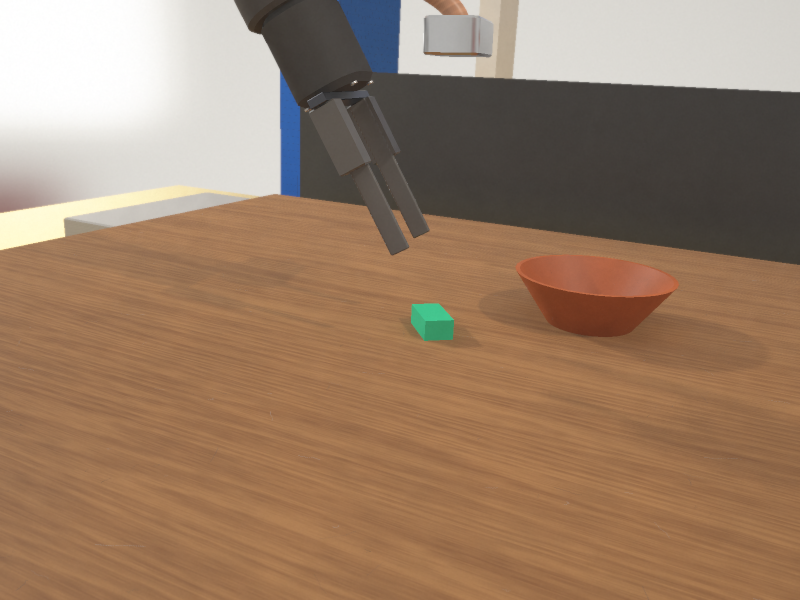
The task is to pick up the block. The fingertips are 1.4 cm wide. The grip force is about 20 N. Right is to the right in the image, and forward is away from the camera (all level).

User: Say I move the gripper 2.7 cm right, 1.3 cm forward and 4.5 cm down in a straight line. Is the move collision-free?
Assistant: Yes
